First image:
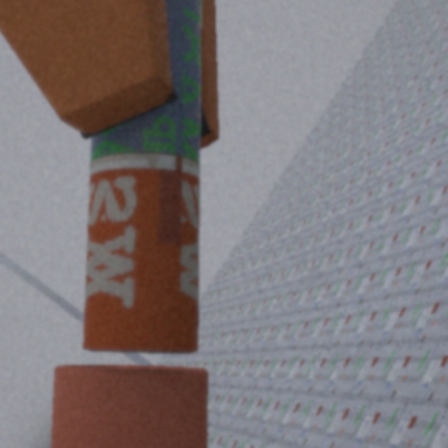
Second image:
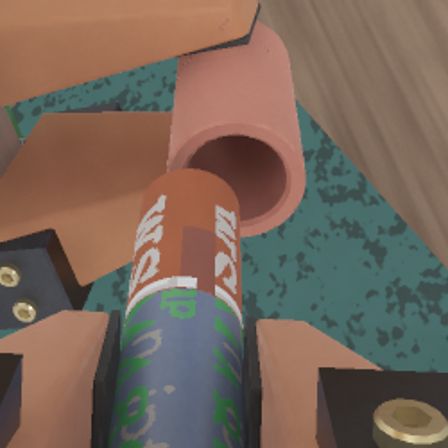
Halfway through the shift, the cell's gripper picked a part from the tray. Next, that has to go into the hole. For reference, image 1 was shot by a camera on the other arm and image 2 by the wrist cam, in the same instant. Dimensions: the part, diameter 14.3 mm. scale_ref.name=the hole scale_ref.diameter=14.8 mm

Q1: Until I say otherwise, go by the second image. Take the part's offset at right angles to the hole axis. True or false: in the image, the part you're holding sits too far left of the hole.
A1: True
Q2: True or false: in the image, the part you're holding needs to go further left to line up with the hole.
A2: False
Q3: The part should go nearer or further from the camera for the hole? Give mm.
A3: Nearer, 3.5 mm.
